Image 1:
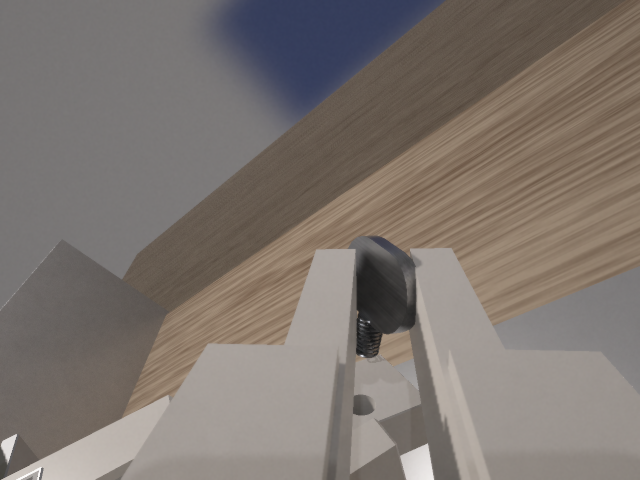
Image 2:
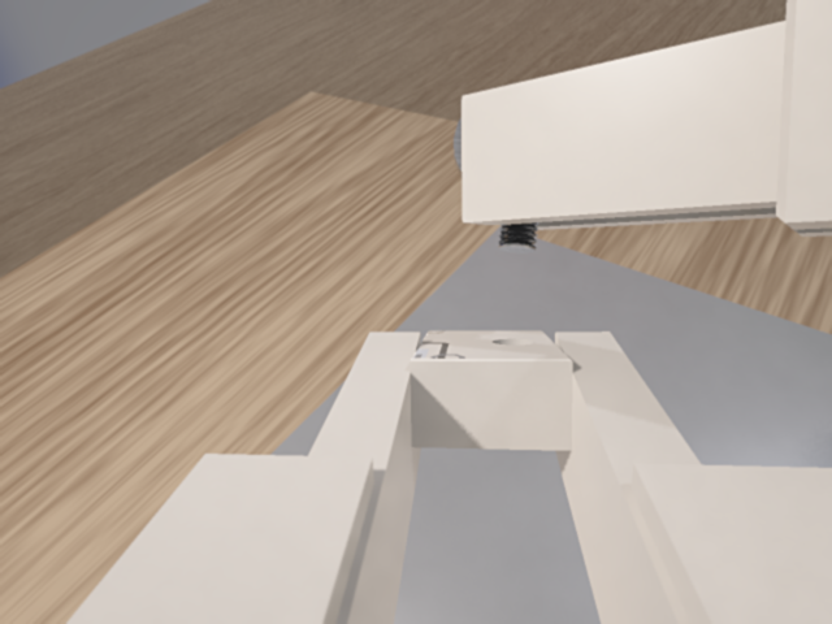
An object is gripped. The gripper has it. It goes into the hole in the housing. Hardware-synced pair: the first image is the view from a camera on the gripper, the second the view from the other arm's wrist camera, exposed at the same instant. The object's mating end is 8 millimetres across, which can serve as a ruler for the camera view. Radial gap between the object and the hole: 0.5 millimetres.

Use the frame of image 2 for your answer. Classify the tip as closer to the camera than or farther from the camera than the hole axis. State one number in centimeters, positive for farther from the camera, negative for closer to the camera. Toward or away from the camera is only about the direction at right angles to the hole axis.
+0.1
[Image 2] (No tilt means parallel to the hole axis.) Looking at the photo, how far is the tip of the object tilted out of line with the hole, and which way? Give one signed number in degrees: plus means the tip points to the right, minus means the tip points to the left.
-5°
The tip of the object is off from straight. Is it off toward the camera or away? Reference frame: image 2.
toward
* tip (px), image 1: (364, 350)
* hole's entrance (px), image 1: (361, 404)
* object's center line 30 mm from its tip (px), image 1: (385, 253)
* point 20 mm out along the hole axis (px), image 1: (359, 347)
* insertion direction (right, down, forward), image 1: [0.05, 0.94, 0.34]
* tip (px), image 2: (516, 249)
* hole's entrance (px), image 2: (513, 341)
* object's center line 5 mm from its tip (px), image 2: (519, 226)
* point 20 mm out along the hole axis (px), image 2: (513, 245)
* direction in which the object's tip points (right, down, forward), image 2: [-0.10, 0.99, -0.05]
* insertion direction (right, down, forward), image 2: [0.02, 0.99, 0.10]
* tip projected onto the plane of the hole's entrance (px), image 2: (516, 341)
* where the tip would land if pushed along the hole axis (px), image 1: (365, 404)
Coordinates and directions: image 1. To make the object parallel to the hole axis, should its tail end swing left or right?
left
